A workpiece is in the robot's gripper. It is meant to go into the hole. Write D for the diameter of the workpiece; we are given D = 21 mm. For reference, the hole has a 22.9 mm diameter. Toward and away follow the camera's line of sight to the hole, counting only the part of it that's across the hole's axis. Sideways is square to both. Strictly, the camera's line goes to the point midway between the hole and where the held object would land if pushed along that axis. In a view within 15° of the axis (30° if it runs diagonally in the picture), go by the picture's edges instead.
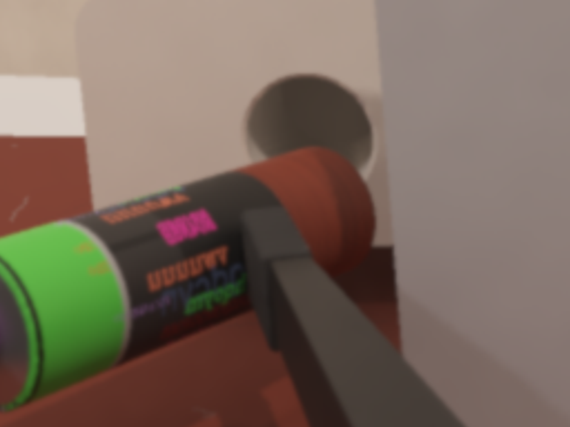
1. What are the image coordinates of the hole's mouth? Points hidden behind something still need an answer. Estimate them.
(308, 140)

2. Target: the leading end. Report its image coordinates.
(324, 209)

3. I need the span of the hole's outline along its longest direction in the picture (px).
129

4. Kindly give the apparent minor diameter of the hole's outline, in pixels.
122

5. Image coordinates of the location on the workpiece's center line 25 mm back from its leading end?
(221, 246)

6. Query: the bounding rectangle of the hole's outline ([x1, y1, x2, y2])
[244, 77, 372, 201]

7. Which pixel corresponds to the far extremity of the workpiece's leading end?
(306, 261)

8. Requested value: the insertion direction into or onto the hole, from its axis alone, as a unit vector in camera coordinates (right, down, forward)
[0.26, -0.15, 0.95]

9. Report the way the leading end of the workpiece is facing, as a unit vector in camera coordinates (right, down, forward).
[0.72, -0.12, 0.68]

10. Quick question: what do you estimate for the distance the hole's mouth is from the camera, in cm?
23.4 cm

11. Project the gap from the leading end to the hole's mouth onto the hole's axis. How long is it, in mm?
19.6 mm

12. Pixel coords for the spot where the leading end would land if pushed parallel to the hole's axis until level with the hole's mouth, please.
(337, 177)

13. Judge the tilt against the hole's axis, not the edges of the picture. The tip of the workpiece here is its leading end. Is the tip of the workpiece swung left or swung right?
It's swung right.

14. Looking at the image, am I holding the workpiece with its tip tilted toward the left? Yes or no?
No

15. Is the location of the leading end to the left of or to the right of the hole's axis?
right

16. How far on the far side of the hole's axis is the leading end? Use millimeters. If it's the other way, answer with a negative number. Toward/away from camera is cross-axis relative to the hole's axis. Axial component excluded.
+3.8

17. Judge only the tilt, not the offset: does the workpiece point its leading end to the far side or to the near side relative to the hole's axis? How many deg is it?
14 deg to the near side

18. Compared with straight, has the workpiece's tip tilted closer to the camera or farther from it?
Closer to the camera.
